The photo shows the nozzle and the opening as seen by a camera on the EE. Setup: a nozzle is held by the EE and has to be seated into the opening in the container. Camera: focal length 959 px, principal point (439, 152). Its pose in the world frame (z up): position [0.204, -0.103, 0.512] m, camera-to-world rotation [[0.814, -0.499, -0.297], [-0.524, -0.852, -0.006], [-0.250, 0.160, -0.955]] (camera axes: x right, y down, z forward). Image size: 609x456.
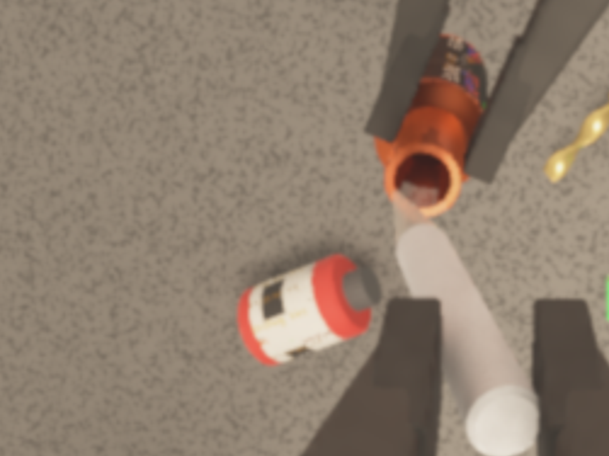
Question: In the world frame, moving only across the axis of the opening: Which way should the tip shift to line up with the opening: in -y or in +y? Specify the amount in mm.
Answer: -y, 0.6 mm
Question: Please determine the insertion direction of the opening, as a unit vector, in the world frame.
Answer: [-0.12, 0.20, -0.97]
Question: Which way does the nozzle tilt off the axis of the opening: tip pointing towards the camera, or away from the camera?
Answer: away
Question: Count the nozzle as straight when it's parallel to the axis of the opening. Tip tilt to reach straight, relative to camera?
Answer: 3° toward the camera.
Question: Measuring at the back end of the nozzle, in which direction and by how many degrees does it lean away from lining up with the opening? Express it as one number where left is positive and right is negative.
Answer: -13°
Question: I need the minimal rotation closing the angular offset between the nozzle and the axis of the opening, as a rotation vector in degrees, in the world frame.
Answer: [-7, -11, -1]
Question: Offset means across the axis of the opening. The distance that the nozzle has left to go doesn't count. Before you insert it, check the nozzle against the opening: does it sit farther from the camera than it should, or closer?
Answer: Farther
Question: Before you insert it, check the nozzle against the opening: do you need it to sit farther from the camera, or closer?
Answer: Closer
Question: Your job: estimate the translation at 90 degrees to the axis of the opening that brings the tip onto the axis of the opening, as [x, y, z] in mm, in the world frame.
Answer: [7.3, -0.6, -1.0]
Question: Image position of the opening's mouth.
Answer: (422, 180)
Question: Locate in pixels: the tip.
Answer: (396, 194)
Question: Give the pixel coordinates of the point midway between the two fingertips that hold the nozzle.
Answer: (487, 347)
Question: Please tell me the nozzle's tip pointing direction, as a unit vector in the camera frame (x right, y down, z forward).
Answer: [-0.19, -0.26, 0.95]
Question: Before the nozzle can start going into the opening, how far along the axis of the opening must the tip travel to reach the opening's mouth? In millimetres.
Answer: 0.4 mm
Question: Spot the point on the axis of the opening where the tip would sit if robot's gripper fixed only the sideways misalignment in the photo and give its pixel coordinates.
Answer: (422, 181)
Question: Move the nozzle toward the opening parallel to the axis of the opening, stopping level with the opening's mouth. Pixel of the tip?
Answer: (396, 193)
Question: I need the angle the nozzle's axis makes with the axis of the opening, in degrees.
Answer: 13°
